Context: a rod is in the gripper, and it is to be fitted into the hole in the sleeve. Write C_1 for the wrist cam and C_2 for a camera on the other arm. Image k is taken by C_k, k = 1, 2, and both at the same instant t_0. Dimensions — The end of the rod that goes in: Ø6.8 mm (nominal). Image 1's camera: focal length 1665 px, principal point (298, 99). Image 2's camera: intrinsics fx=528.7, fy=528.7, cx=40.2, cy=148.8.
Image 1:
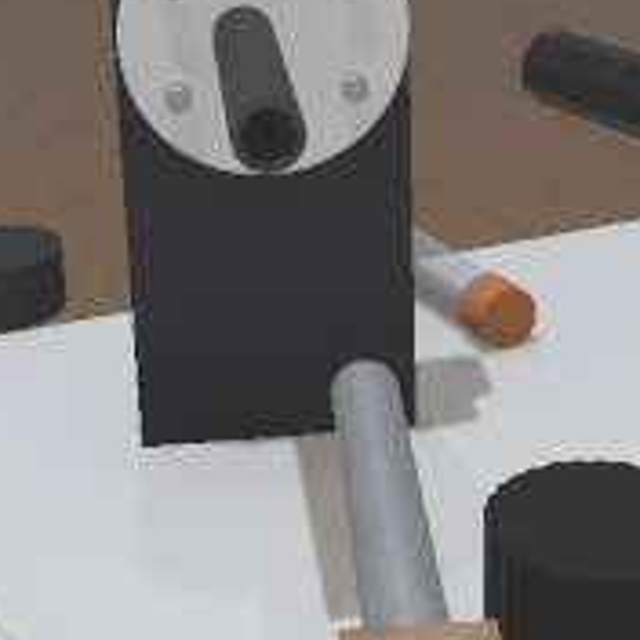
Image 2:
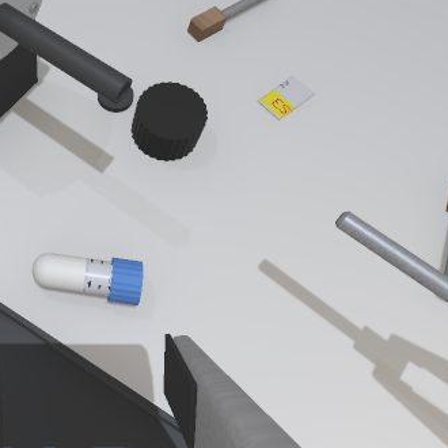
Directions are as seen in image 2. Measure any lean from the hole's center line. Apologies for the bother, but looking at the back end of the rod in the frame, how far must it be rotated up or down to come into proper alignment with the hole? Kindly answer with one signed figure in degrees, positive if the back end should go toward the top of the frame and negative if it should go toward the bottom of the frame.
+2.5°
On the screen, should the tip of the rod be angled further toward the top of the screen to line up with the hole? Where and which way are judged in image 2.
No
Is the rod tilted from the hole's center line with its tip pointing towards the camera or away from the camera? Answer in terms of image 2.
Away
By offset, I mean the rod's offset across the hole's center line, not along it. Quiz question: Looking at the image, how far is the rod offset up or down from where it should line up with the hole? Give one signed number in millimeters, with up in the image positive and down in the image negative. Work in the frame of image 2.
+2.7 mm
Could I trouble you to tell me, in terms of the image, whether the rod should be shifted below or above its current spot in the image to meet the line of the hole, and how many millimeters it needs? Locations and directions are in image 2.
Below, 2.7 mm
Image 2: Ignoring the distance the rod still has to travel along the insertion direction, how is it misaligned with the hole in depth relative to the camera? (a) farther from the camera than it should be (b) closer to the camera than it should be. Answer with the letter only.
a
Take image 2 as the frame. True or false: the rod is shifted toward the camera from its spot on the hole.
False
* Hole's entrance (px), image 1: (268, 136)
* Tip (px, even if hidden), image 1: (364, 387)
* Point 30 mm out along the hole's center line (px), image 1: (285, 201)
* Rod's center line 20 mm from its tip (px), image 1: (381, 485)
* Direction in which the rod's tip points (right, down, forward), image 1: [-0.04, -0.27, 0.96]
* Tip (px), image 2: (339, 217)
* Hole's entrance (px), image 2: (123, 92)
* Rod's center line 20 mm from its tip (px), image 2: (396, 255)
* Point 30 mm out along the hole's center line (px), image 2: (188, 132)
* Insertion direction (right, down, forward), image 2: [-0.77, -0.55, 0.33]
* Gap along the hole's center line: 88.4 mm
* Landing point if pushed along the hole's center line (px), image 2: (128, 86)
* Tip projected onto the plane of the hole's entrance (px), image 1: (289, 134)
